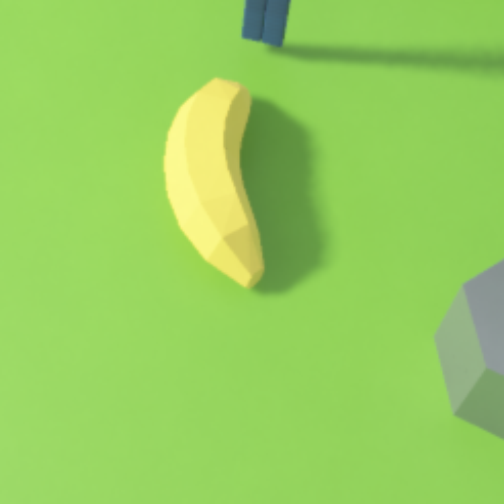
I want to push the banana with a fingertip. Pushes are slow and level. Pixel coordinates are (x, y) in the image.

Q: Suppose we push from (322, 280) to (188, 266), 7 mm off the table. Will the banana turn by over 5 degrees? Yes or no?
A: Yes
